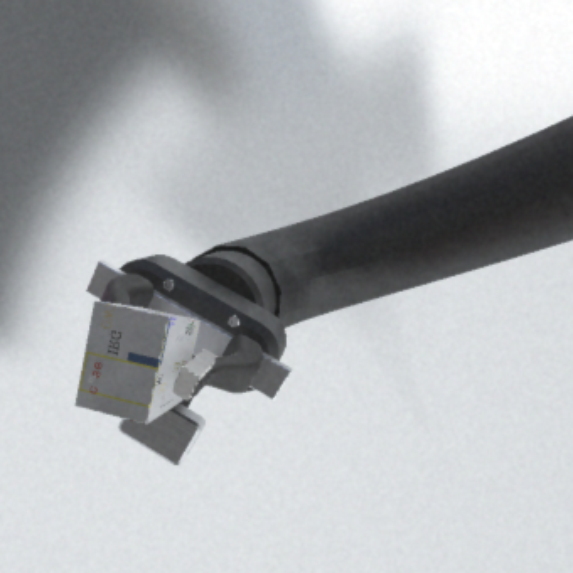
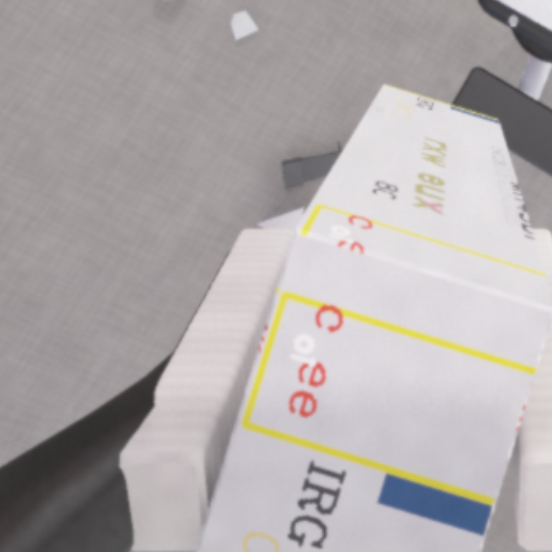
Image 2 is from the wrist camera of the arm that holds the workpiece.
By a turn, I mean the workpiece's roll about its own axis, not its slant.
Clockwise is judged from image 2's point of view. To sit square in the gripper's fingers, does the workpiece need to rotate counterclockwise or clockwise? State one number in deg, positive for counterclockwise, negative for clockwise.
+17
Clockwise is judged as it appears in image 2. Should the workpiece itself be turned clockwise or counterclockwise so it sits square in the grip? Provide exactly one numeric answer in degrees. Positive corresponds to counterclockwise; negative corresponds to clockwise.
+17
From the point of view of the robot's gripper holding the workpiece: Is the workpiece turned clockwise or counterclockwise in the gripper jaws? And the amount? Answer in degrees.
clockwise, 17°
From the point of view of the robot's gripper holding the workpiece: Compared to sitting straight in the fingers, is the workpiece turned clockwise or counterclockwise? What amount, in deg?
clockwise, 17°
